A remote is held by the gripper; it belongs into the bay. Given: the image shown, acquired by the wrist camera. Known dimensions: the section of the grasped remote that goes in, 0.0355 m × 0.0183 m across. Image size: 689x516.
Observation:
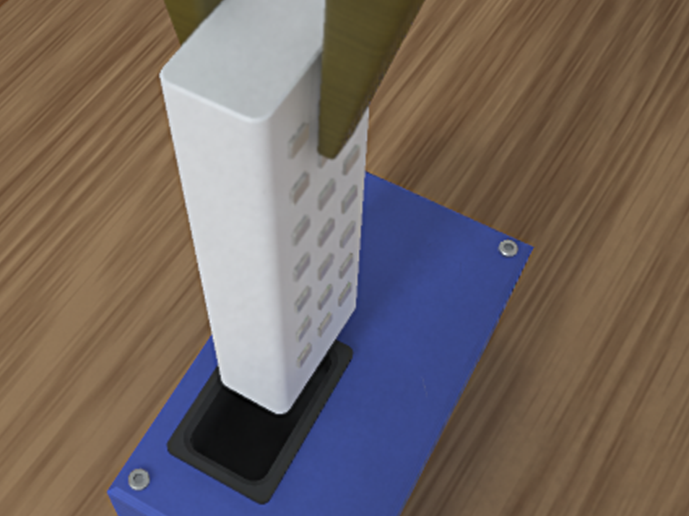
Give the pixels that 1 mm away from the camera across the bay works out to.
4.0
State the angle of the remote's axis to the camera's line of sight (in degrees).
28 degrees
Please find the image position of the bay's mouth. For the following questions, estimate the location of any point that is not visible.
[262, 397]
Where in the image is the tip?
[289, 341]
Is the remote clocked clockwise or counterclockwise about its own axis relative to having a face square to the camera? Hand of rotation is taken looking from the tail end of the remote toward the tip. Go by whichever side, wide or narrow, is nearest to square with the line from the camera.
Clockwise
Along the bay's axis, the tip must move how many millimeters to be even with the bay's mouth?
3.0 mm
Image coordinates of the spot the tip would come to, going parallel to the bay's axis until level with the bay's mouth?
[289, 346]
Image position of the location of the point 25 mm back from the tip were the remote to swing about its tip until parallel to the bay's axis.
[292, 290]
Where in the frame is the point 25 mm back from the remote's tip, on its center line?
[286, 287]
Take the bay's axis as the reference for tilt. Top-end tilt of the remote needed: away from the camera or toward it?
The top end needs tilting 2° toward the camera.
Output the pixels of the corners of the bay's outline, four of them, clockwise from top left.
[264, 317], [336, 354], [259, 484], [183, 442]
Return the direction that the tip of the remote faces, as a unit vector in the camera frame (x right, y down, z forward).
[0.05, 0.51, 0.86]
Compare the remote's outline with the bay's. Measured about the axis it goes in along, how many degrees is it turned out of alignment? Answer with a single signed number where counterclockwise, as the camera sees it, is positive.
-2 degrees
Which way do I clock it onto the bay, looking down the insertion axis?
Counterclockwise
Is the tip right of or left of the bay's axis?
Right
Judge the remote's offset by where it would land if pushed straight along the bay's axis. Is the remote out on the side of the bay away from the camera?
Yes
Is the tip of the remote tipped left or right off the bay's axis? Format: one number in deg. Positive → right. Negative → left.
3
